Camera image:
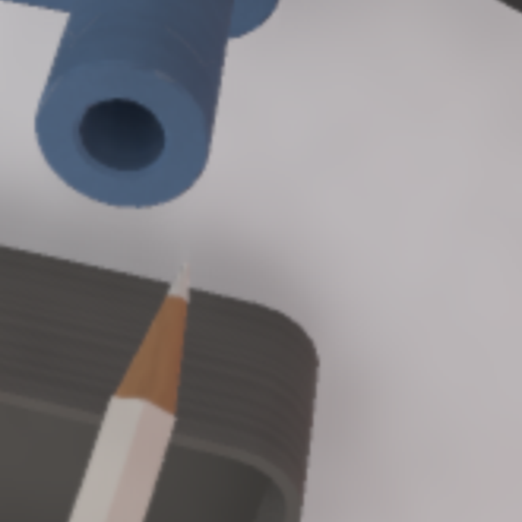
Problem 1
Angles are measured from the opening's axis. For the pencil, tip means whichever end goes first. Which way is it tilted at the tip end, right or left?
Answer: right

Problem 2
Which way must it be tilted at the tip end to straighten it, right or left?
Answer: left

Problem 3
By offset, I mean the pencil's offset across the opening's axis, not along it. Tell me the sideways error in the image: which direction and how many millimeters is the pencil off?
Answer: Right, 9.1 mm

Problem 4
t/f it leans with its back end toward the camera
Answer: false

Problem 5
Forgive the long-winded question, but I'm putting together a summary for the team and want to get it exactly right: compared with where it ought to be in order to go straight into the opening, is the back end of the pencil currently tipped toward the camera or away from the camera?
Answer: Away
